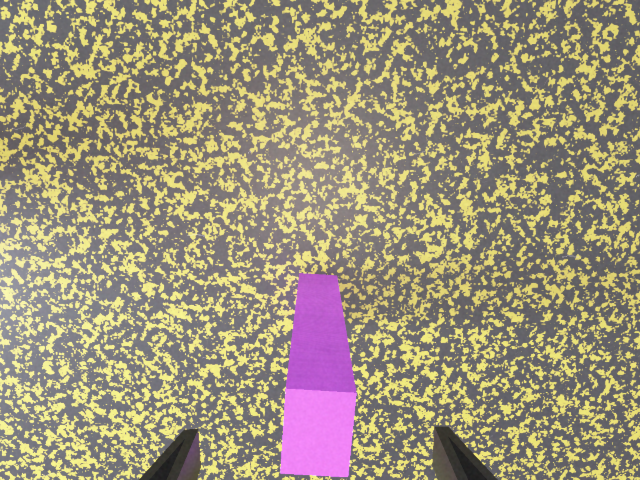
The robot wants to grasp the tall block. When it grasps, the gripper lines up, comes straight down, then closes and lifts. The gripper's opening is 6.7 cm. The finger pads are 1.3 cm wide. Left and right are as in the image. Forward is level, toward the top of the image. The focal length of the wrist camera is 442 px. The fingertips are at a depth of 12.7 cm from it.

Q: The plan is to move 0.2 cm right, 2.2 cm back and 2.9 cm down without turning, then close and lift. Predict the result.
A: It's held firmly, and lifts cleanly.

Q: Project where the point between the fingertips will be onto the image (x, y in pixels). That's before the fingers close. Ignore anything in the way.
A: (322, 445)

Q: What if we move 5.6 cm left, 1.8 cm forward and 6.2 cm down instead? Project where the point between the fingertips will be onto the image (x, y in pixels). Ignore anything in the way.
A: (180, 308)

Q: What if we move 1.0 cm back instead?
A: (316, 477)

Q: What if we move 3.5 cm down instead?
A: (316, 381)
